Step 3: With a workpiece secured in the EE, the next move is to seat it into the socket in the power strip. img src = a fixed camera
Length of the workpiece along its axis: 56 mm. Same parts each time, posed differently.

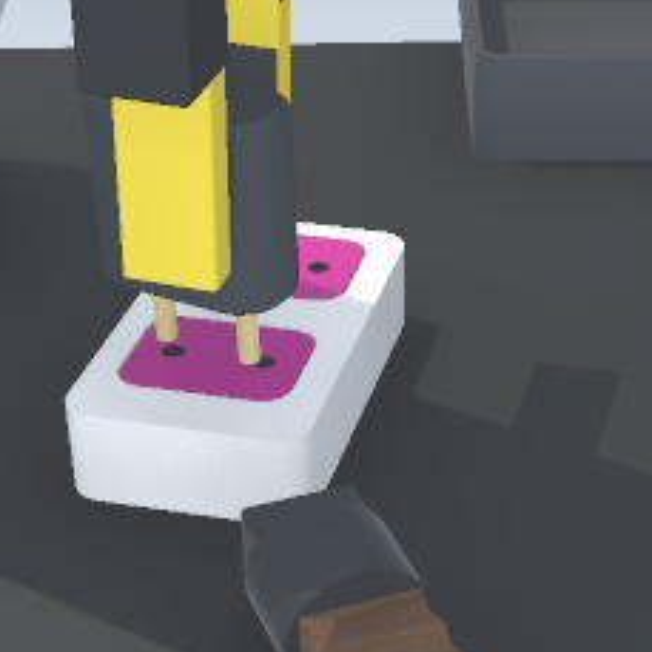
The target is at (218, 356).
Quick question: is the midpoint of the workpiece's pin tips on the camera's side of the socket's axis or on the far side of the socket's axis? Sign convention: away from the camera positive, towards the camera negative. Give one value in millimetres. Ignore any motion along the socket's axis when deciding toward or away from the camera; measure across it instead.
0.5

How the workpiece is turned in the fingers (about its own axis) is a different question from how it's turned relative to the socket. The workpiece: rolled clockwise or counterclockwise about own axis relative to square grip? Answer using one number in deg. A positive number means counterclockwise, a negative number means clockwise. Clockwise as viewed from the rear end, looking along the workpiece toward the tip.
-11

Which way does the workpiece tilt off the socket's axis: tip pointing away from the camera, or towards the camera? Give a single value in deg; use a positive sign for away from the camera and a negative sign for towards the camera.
3

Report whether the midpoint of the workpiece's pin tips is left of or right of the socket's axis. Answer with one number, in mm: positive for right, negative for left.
-1.9
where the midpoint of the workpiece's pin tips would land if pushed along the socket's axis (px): (209, 355)
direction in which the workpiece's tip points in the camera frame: [-0.01, 0.77, 0.64]

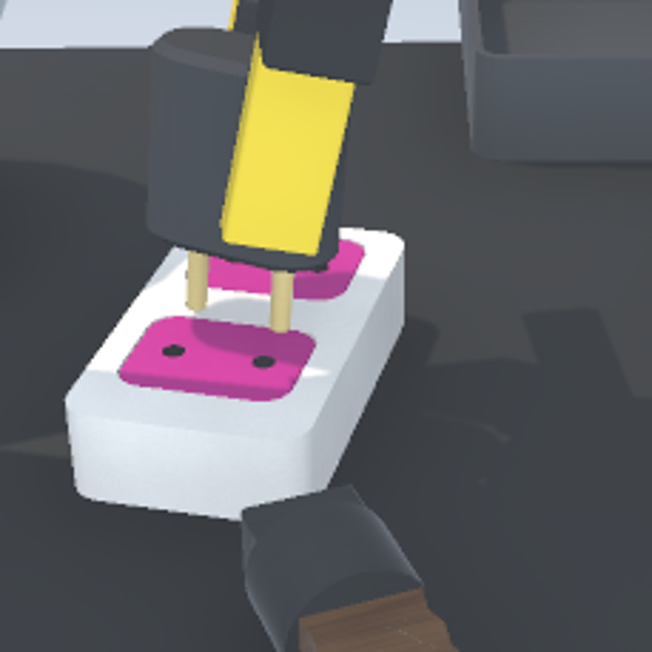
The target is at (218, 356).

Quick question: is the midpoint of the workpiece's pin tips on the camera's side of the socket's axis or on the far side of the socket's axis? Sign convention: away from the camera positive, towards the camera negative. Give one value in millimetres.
12.6

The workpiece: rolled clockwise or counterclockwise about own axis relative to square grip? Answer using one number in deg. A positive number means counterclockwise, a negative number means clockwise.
-29

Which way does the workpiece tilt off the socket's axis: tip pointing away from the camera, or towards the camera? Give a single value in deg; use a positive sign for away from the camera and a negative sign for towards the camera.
-5

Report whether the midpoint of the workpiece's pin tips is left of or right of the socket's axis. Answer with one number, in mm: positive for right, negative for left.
4.4
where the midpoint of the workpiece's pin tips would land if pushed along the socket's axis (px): (237, 324)
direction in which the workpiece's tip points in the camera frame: [-0.11, 0.85, 0.51]

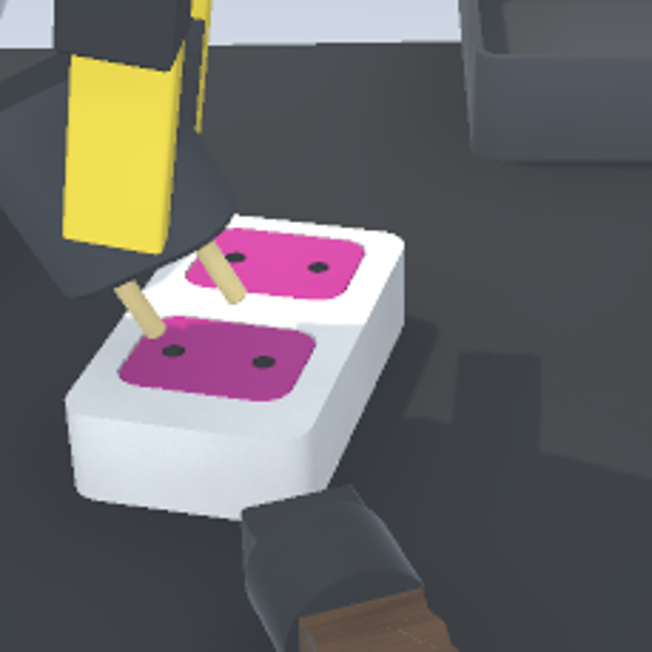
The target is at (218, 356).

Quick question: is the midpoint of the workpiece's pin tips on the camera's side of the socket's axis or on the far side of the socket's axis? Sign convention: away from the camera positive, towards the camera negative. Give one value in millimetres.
1.9

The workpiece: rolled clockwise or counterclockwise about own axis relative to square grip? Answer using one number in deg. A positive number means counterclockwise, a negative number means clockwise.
0

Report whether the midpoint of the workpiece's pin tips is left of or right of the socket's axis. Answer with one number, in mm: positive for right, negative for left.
-3.4
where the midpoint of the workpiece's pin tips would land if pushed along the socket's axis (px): (200, 352)
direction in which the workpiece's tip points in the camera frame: [0.45, 0.71, 0.54]

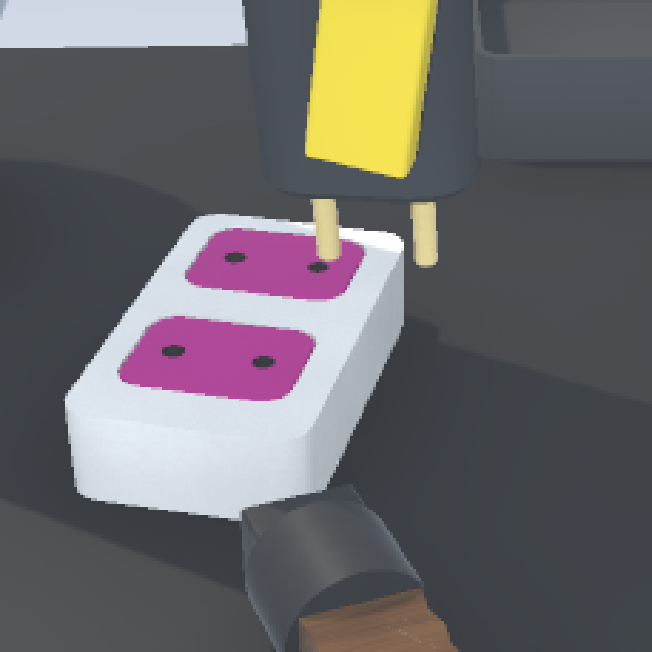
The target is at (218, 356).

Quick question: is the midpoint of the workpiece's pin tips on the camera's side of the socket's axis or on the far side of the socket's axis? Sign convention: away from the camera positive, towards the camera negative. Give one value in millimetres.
-12.0

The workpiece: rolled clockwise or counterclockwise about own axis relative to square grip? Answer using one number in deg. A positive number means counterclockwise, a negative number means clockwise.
0

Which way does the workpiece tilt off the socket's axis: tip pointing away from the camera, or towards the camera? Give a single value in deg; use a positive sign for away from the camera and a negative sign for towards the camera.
-1

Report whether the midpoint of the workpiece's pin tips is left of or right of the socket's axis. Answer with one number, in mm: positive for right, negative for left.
31.8
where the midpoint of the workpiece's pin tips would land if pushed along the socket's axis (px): (379, 382)
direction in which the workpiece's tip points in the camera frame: [0.05, 0.81, 0.59]

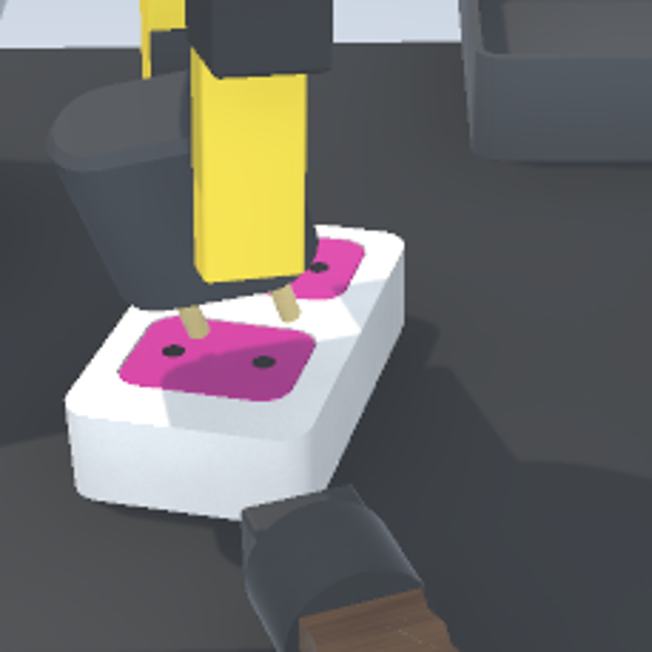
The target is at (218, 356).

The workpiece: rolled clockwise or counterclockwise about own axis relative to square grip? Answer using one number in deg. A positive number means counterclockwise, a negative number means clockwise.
-22

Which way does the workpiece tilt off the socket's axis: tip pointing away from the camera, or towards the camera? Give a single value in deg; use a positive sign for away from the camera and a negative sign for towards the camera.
16

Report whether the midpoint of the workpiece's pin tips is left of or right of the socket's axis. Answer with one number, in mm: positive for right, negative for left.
5.8
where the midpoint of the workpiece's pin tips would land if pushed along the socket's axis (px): (247, 355)
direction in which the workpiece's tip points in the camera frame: [0.21, 0.58, 0.79]

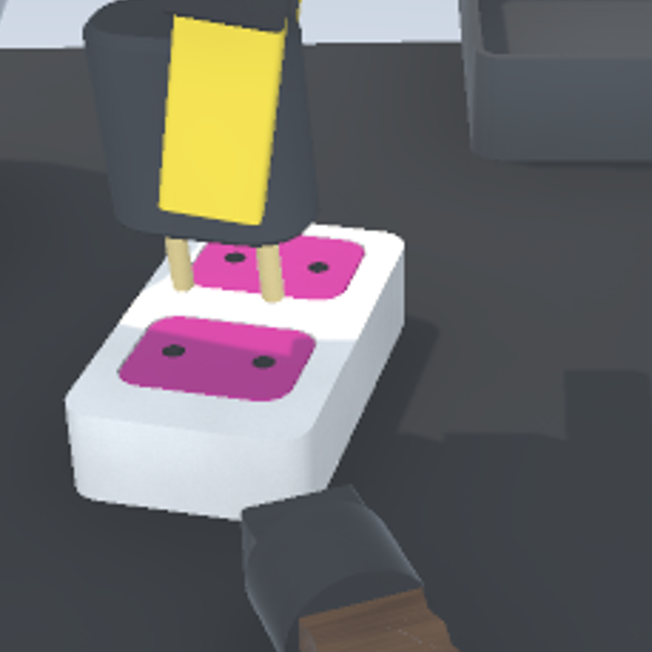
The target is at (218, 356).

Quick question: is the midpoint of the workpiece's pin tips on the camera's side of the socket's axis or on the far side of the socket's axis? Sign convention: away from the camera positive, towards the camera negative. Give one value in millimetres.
-2.3

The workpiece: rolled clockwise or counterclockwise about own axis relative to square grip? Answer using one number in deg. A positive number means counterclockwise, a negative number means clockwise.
-15

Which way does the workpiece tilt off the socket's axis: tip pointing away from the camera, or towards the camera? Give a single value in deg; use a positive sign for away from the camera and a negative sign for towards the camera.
1

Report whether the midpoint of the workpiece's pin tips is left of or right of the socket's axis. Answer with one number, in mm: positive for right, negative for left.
2.8
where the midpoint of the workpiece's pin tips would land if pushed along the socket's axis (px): (232, 361)
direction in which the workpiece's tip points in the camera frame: [0.05, 0.78, 0.62]

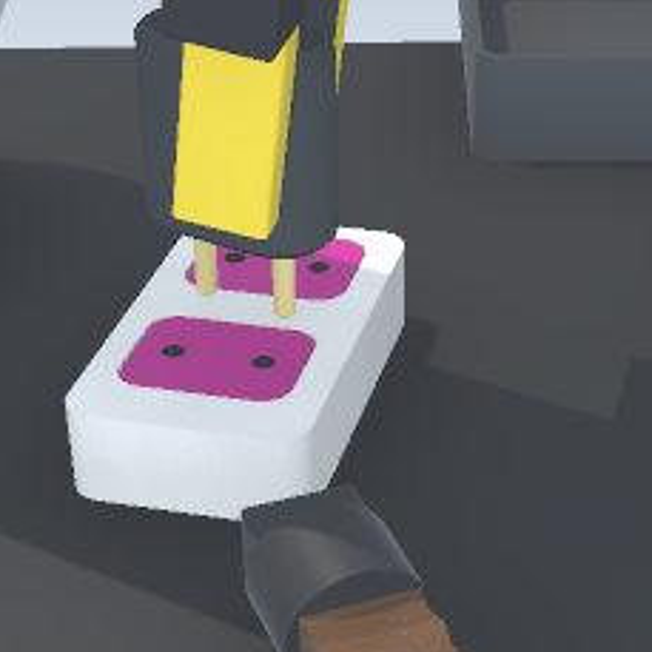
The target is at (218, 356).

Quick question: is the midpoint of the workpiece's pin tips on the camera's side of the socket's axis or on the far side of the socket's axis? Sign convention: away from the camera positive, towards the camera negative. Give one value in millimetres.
4.2

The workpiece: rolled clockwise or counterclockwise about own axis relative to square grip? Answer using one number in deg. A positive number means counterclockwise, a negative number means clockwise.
-18

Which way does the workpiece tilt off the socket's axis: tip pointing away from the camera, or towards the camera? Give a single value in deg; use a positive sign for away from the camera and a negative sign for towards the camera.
-2

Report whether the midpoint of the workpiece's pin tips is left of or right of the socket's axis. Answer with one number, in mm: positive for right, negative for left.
6.2
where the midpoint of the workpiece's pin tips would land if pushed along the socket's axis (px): (248, 344)
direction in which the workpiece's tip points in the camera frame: [-0.02, 0.82, 0.57]

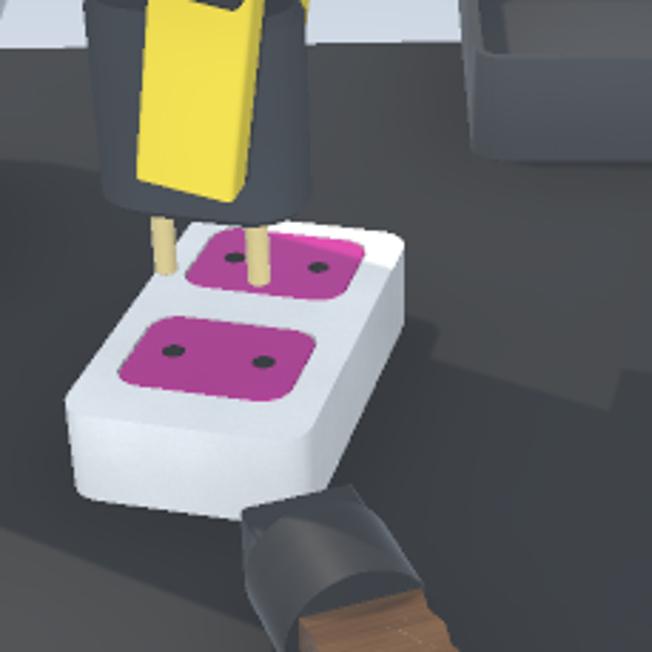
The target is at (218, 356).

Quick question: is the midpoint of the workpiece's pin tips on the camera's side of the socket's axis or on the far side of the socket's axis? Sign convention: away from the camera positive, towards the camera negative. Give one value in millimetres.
0.0

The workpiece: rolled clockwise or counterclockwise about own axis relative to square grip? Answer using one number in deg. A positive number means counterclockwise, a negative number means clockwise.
0

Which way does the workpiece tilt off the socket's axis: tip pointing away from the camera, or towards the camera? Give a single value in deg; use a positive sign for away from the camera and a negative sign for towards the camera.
0

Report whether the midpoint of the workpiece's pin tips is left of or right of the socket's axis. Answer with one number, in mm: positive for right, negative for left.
0.0
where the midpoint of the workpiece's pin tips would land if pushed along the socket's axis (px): (218, 356)
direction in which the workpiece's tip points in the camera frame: [-0.01, 0.80, 0.60]
